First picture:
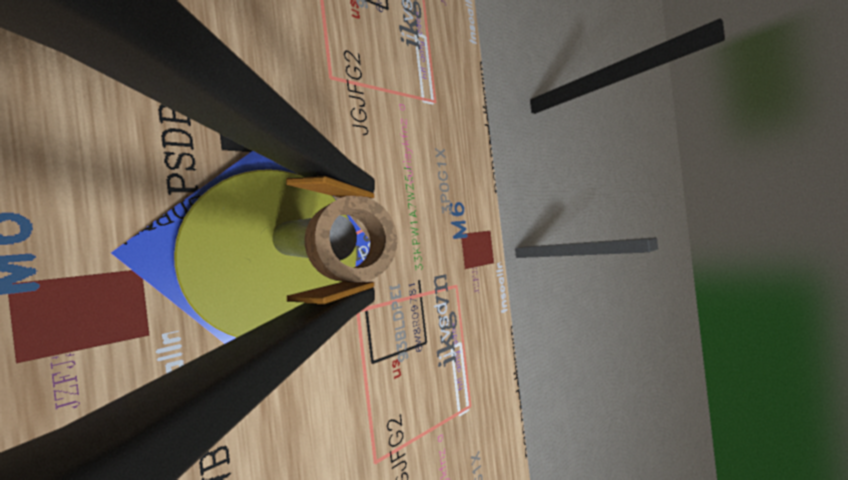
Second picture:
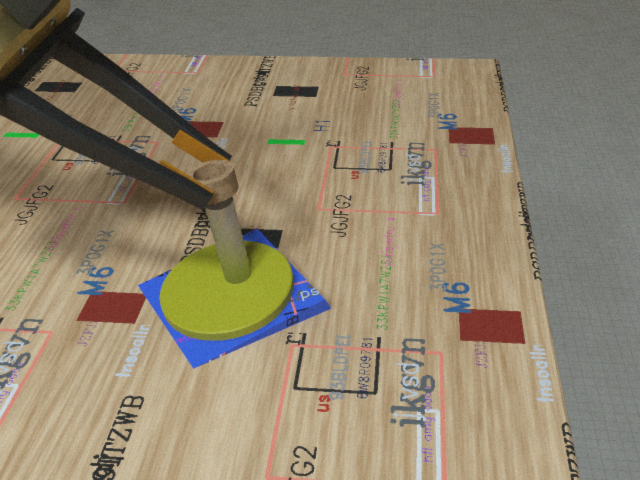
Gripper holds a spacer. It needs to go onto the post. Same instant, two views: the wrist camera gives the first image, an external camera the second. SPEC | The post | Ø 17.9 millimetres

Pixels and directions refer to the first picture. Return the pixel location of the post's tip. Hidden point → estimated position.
(335, 237)
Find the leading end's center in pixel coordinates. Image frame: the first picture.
(344, 241)
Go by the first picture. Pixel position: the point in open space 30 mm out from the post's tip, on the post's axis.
(372, 237)
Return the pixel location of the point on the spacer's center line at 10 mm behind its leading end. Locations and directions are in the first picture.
(355, 239)
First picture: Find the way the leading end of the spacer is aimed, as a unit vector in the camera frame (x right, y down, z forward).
[-0.54, 0.09, 0.84]
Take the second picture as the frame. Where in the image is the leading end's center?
(215, 191)
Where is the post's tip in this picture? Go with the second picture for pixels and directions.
(218, 201)
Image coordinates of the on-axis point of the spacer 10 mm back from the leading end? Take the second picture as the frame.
(210, 177)
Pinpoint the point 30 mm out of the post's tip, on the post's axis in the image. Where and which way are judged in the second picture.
(207, 160)
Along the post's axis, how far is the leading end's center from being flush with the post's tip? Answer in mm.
8.2 mm
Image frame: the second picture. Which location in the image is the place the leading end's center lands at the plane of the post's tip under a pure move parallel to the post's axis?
(218, 202)
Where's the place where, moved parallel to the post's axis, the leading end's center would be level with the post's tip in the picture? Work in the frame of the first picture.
(336, 241)
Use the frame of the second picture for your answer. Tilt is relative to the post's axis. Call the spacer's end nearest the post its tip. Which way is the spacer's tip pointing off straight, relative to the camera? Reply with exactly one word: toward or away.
toward
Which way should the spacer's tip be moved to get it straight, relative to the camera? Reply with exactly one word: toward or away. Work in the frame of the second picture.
away
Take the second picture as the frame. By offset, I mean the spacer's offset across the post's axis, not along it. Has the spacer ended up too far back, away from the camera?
No
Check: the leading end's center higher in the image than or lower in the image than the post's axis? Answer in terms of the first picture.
lower
